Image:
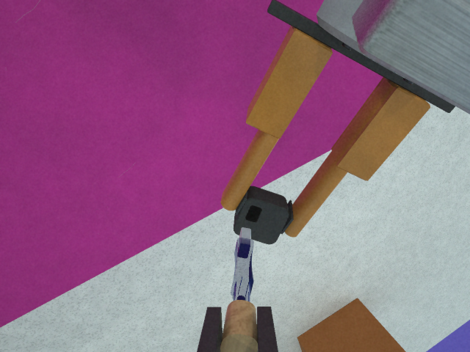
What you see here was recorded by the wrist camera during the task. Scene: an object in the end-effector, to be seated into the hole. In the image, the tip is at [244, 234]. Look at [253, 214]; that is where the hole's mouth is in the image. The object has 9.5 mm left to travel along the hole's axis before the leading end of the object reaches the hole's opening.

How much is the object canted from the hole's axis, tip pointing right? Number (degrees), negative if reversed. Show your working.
Tip at [244, 234]
50 mm back along its center line: [241, 291]
If it were straight, that would be at [242, 292]
The difference has a component of 1.0 px left
At about 2.0 px/mm, that's 1.0 / 2.0 = 0.5 mm
Its back end leans asin(0.5 / 50) = 1° that way, so its tip points right
=> 1
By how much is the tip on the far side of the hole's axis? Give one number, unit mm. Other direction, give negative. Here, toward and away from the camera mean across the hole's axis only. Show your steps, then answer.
Tip at [244, 234], hole at [253, 214]
Gap along the axis ≈ 9.5 mm
Pushed straight in, it lands at [245, 226]
Its miss has a component of 11.7 px farther from the camera
Scale that way ≈ 1.29 px/mm
Offset = 11.7 / 1.29 = 9.1 mm
=> 9.1
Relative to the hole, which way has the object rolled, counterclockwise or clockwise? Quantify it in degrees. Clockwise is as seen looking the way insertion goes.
9 degrees counterclockwise
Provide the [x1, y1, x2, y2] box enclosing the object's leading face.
[238, 227, 250, 241]
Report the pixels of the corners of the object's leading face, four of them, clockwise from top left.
[241, 227], [250, 228], [247, 241], [238, 239]
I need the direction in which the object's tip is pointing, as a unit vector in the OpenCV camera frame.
[0.03, -0.41, 0.91]
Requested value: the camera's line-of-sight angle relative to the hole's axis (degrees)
32
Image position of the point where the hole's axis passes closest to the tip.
[253, 222]
